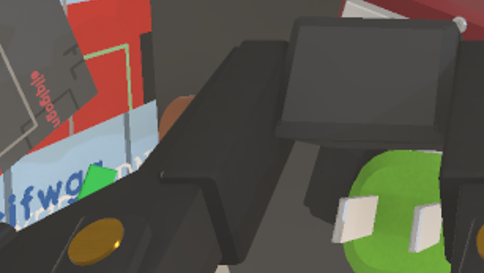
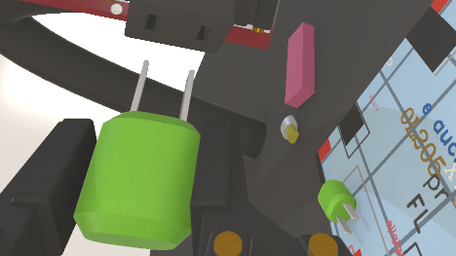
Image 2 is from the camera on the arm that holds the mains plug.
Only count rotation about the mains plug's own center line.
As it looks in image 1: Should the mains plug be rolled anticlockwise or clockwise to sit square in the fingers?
Clockwise
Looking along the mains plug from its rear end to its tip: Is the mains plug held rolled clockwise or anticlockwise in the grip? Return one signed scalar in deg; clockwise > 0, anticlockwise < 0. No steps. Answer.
+15.4
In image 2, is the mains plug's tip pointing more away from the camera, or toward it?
Away
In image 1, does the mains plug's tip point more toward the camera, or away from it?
Toward
